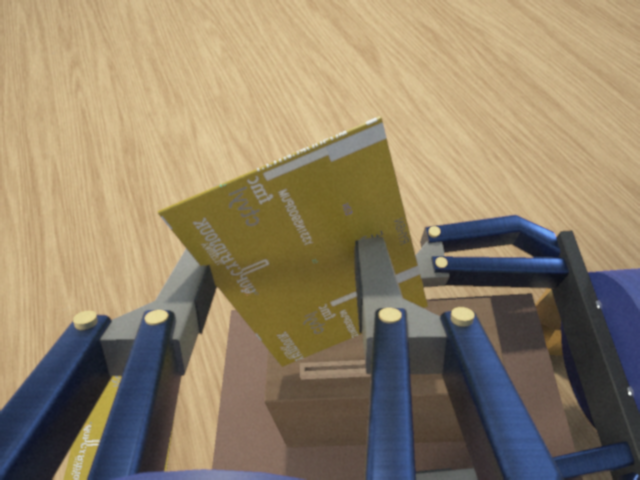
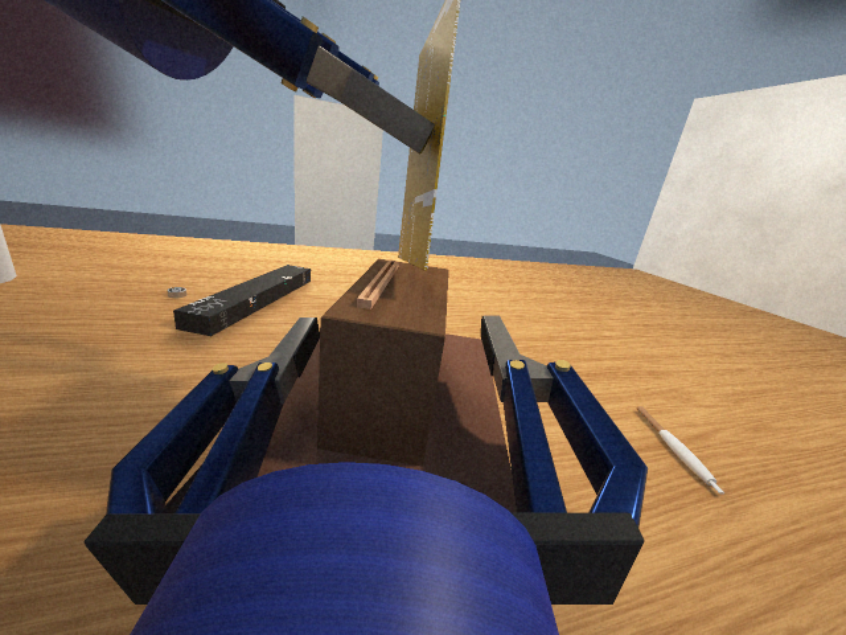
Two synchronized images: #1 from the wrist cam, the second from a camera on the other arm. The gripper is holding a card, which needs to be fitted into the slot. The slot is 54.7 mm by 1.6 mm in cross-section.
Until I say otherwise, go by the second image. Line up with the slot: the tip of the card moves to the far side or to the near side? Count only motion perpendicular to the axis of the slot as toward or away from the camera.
near side
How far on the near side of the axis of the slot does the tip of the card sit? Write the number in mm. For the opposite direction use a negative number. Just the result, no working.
-8.3
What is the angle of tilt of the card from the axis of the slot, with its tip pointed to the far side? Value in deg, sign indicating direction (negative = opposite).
-9
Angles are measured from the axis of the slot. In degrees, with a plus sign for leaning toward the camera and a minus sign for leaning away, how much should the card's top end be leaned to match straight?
+9°
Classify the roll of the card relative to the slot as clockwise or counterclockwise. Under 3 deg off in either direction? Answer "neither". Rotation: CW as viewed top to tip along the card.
counterclockwise
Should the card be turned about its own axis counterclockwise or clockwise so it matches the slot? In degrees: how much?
17 deg clockwise
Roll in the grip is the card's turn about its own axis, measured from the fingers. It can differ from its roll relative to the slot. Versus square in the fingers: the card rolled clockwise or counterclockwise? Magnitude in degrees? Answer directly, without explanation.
17 deg counterclockwise
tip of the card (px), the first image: [354, 336]
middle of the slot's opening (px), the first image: [384, 365]
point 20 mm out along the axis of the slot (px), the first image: [383, 337]
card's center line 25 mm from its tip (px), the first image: [336, 300]
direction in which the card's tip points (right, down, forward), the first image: [0.26, 0.58, 0.77]
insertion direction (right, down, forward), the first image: [0.11, 0.61, 0.78]
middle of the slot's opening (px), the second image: [382, 276]
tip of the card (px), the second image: [409, 263]
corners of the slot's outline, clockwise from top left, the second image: [391, 261], [394, 261], [368, 297], [363, 296]
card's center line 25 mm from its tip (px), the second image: [417, 199]
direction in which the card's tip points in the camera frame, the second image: [-0.12, 0.97, 0.22]
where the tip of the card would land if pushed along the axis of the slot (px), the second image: [408, 273]
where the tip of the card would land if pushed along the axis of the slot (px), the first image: [355, 342]
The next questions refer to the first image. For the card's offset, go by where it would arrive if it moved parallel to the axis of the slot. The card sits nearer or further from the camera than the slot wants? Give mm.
Further, 9.6 mm.
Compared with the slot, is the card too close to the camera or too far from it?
Too far
